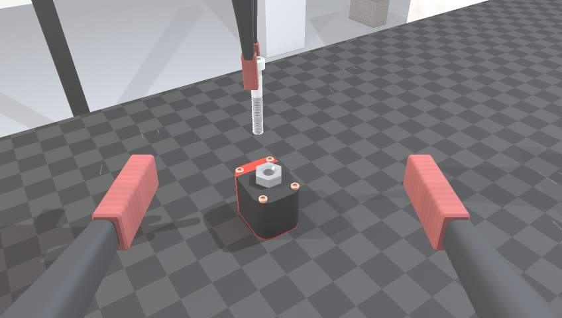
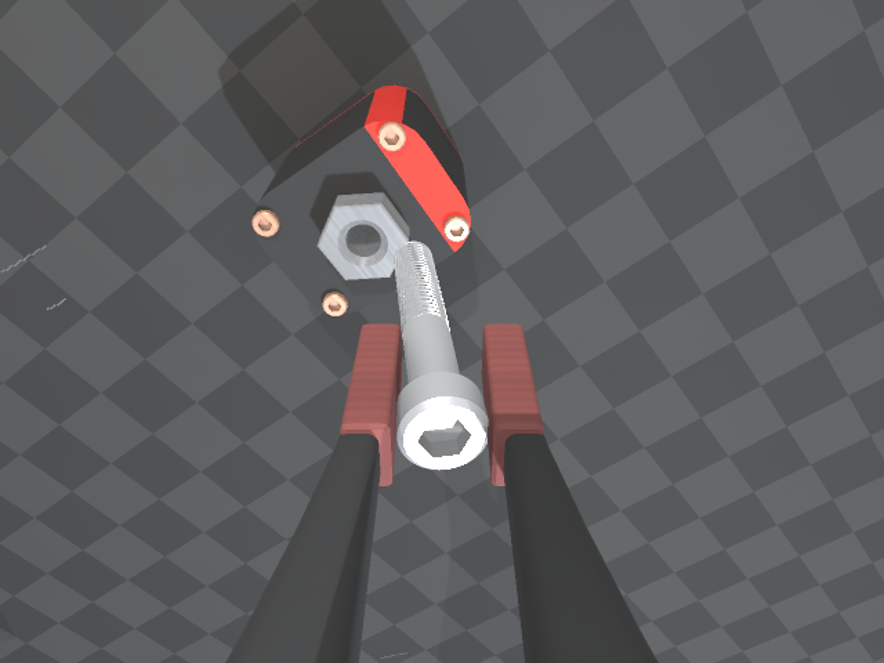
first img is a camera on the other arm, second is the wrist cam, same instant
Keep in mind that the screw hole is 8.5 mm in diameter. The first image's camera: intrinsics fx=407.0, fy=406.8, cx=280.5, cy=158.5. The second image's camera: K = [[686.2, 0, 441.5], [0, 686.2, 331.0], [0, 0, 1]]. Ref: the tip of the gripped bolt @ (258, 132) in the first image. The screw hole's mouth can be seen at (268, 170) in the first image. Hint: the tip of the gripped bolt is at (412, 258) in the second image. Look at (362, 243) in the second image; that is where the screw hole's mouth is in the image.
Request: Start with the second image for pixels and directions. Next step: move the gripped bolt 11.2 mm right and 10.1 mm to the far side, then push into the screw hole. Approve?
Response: No. That move goes the wrong way. Tilt the gripped bolt's tail end 5.5° left, pivoting on its tip. Move the gripped bolt 11.2 mm left and 10.1 mm to the far side. Then guide it straight in.
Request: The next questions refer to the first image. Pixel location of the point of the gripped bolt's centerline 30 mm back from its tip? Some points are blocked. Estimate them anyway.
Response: (256, 94)
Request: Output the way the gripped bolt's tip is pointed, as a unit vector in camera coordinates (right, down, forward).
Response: [0.00, 0.85, 0.52]
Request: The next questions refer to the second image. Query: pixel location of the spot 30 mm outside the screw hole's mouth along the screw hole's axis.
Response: (350, 304)
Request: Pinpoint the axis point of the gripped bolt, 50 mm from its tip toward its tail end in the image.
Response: (440, 412)
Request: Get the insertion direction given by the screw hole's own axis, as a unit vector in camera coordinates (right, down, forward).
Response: [-0.01, -0.52, 0.86]
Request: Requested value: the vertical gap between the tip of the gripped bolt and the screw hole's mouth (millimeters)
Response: 25.8 mm
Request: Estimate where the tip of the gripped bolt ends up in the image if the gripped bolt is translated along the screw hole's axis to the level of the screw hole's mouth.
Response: (415, 211)
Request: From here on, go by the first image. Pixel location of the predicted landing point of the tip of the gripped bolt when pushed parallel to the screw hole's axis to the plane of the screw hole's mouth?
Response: (259, 160)
